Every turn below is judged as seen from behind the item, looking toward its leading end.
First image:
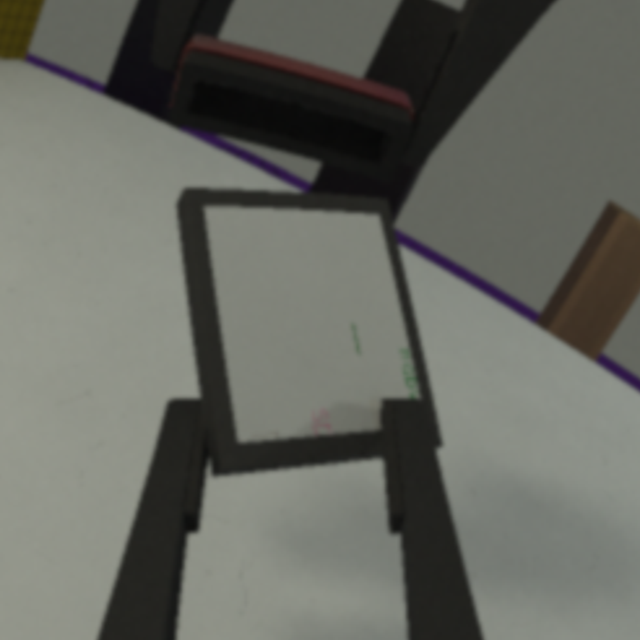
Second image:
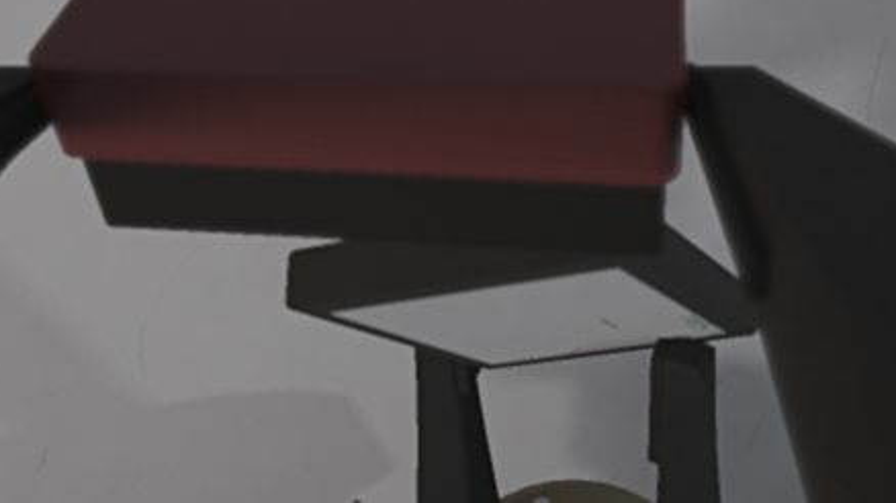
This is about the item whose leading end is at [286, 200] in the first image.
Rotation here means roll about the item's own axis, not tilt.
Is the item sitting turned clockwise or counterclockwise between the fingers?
Clockwise
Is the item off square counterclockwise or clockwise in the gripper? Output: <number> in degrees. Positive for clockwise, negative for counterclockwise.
23
